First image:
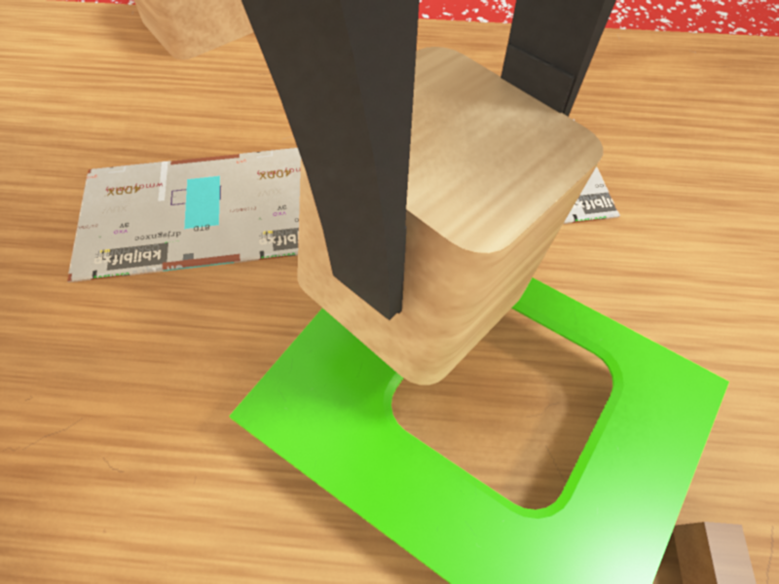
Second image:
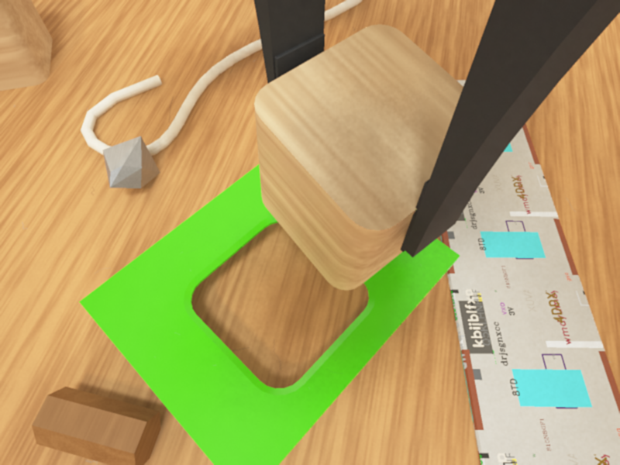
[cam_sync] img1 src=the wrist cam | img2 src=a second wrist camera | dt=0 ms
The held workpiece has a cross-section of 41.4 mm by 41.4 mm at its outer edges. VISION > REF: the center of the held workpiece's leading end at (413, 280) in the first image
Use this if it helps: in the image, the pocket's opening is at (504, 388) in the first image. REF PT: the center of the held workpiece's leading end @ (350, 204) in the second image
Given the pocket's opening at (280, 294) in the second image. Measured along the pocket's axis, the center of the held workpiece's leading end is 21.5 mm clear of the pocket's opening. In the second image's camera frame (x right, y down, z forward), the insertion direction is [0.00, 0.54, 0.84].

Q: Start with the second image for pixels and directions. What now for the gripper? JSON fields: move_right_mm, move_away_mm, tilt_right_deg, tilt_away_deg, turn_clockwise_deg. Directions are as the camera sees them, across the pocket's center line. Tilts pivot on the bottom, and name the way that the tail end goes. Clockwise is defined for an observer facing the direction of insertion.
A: {"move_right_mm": -20.7, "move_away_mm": -20.6, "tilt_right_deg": -3, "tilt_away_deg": 9, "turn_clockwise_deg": -7}
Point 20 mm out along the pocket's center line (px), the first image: (520, 354)
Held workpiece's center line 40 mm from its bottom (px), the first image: (454, 145)
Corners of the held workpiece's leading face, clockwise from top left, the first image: (285, 275), (403, 190), (533, 285), (425, 397)
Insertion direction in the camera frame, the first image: [0.00, 0.54, 0.84]
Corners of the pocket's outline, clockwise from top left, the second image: (179, 296), (280, 211), (380, 292), (279, 400)
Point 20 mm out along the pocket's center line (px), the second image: (276, 265)
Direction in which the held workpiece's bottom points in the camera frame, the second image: [-0.05, 0.40, 0.91]
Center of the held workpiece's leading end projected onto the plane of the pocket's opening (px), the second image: (344, 240)
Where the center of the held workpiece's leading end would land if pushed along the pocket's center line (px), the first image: (409, 323)
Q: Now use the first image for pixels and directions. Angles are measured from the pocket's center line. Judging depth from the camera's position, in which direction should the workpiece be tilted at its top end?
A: Toward the camera's position
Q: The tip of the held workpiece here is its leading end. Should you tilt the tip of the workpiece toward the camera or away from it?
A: away
